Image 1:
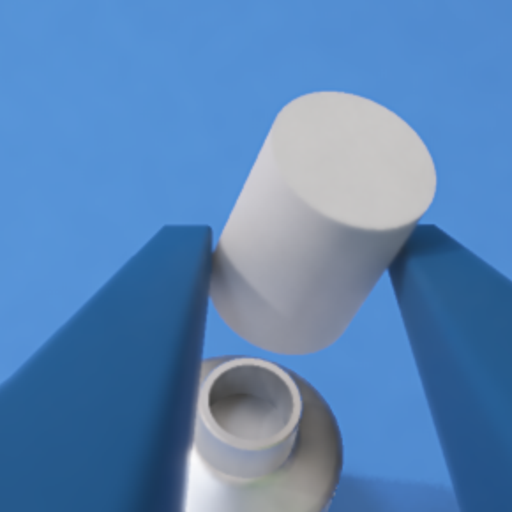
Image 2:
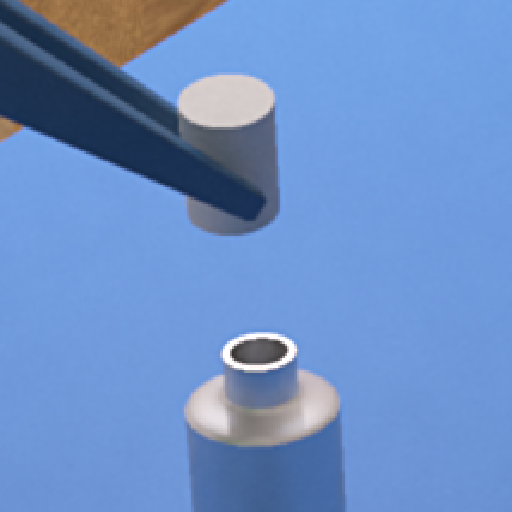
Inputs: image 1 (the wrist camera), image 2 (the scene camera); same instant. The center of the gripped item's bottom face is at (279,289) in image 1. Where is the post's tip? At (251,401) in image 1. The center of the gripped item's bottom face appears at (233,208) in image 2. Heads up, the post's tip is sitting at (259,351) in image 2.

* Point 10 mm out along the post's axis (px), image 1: (259,367)
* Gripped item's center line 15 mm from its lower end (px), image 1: (318,222)
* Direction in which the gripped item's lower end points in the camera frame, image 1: [-0.31, 0.60, 0.73]
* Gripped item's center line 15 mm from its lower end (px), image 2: (229,150)
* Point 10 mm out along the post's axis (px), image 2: (256,310)
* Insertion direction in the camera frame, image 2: [0.03, 0.91, 0.41]
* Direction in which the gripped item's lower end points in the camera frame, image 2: [0.02, 0.83, 0.56]
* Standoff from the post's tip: 35 mm
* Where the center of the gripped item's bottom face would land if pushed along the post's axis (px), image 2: (243,352)
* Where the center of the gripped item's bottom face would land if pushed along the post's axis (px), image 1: (247,421)
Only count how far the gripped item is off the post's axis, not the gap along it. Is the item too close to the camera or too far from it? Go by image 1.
Too close
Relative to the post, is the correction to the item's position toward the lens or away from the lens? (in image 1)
Away from the lens
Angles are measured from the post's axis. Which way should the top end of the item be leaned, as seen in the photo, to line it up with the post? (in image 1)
Left
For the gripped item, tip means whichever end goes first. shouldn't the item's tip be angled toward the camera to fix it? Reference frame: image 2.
yes
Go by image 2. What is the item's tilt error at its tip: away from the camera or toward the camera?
The tip is off by 10° away from the camera.
